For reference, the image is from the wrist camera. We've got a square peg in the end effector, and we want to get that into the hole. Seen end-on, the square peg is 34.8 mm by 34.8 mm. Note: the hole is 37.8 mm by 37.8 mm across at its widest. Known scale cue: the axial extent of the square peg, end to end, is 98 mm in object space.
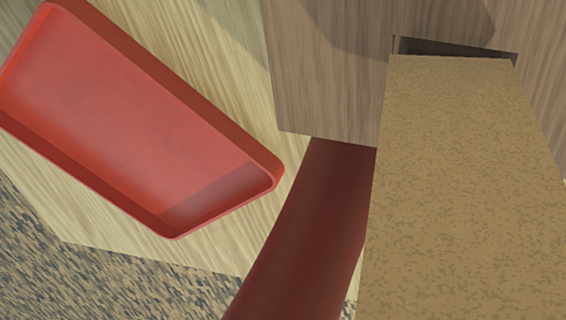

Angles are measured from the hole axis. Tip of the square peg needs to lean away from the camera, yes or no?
No
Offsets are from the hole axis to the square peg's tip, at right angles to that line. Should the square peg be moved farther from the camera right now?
Yes
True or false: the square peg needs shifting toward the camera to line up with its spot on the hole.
False
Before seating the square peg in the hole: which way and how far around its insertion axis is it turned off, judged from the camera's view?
counterclockwise 3°
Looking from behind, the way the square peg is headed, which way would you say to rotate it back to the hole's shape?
Clockwise.
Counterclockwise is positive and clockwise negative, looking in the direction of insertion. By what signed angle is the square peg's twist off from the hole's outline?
+3°
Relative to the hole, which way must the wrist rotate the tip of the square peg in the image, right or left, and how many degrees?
Right, 7 degrees
